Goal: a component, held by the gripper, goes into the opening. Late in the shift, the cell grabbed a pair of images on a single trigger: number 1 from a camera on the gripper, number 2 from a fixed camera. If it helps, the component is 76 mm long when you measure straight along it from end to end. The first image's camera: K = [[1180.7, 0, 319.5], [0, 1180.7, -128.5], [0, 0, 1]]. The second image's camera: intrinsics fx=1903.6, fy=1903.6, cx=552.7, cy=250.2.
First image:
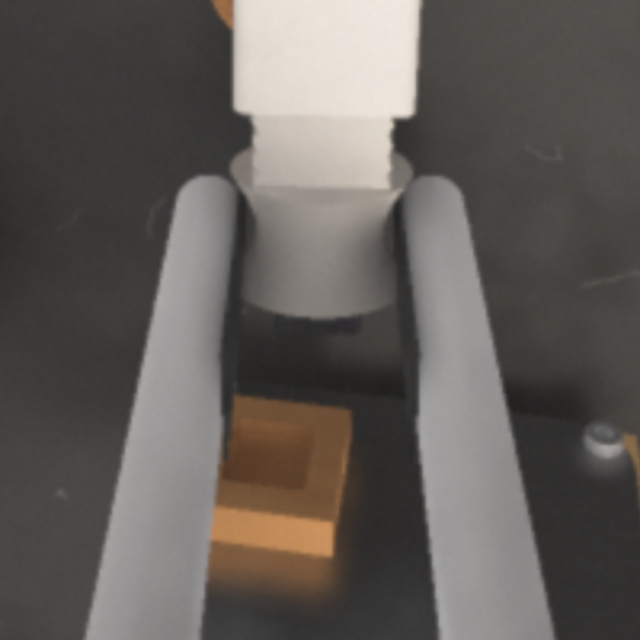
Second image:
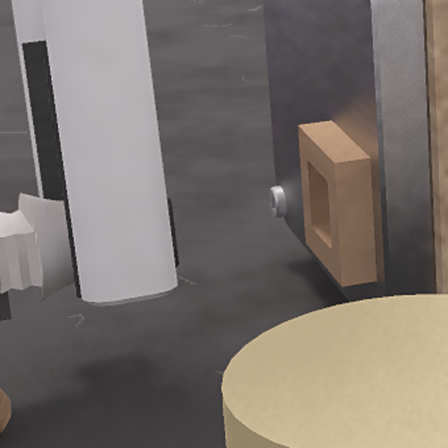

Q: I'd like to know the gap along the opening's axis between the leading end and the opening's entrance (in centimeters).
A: 2.77 cm
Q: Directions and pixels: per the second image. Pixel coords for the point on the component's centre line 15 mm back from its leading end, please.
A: [88, 238]
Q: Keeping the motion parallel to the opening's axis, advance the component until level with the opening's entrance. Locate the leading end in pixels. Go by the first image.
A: [313, 447]
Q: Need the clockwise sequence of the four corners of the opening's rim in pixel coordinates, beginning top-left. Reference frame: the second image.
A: [307, 159], [327, 181], [332, 250], [311, 226]
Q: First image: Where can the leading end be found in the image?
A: [317, 308]
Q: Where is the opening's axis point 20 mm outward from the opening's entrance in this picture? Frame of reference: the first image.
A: [271, 353]
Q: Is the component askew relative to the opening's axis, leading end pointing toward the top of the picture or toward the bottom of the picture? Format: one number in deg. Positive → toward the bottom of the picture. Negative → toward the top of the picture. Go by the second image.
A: 0
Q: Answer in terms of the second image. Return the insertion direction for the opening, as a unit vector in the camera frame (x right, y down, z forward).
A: [0.92, -0.16, 0.36]
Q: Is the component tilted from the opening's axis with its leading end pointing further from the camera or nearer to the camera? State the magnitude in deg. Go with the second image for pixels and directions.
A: 0°
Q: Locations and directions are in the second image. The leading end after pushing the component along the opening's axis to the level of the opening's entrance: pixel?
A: [310, 204]
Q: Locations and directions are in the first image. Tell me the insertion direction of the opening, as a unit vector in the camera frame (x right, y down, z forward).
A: [-0.02, 0.96, 0.29]
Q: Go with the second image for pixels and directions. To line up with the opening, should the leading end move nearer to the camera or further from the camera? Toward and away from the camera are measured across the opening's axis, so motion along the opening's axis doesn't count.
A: Nearer
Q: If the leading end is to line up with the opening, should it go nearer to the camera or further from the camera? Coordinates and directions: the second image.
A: Nearer
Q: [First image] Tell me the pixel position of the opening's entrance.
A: [269, 453]
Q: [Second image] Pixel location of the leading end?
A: [168, 226]
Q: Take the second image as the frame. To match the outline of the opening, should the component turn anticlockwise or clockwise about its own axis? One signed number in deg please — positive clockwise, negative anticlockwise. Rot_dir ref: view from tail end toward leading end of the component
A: 8
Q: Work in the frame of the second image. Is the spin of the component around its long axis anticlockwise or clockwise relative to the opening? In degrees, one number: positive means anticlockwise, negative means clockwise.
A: 8
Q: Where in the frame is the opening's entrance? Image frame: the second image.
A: [319, 204]
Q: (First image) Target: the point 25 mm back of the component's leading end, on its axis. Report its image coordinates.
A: [321, 172]
